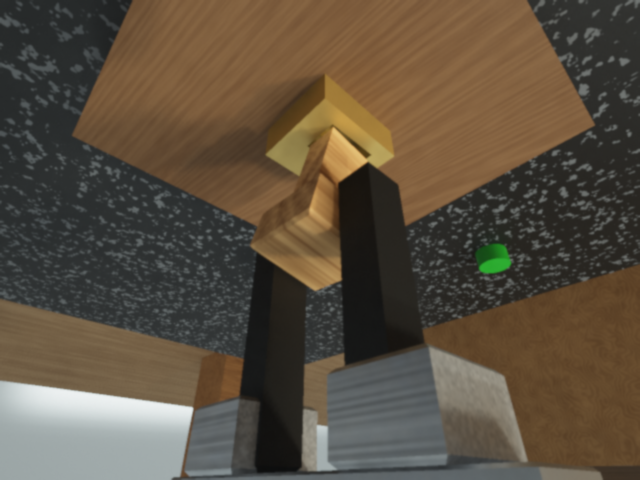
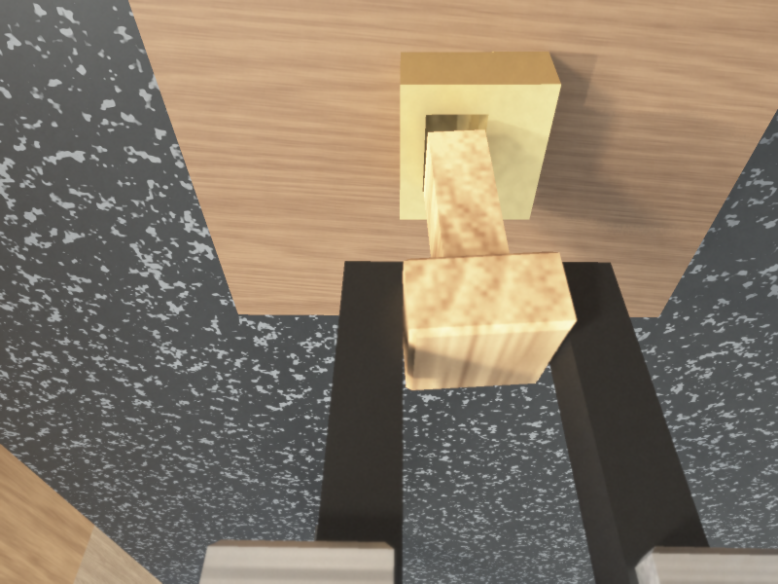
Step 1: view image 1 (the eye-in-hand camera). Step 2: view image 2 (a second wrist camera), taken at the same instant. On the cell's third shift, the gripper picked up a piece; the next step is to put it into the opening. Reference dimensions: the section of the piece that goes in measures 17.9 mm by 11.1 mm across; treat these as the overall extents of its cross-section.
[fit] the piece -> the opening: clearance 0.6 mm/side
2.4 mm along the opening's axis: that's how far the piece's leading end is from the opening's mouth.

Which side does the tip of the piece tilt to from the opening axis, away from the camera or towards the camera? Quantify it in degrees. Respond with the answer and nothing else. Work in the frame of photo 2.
Towards, 12 deg
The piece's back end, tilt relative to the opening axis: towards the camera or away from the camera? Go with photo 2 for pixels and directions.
Away
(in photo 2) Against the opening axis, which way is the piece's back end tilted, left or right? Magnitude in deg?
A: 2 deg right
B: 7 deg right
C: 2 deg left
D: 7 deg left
A
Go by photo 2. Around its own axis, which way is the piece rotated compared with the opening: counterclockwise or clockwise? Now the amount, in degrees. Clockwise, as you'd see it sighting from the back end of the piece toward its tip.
0 deg
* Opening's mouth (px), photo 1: [339, 150]
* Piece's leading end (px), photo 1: [340, 154]
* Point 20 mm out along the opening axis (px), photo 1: [341, 194]
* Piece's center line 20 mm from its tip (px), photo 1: [329, 194]
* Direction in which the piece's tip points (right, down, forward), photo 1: [0.20, -0.75, 0.63]
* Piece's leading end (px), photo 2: [452, 163]
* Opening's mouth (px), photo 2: [453, 155]
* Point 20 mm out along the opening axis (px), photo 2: [459, 218]
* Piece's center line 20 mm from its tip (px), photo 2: [464, 242]
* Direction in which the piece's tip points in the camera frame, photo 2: [-0.06, -0.87, 0.49]
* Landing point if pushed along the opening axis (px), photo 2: [451, 156]
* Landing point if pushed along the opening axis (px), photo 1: [340, 149]
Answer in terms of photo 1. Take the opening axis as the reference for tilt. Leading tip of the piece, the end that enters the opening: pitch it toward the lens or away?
Toward the lens
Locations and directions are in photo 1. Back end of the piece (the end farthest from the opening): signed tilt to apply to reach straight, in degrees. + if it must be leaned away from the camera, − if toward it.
6°
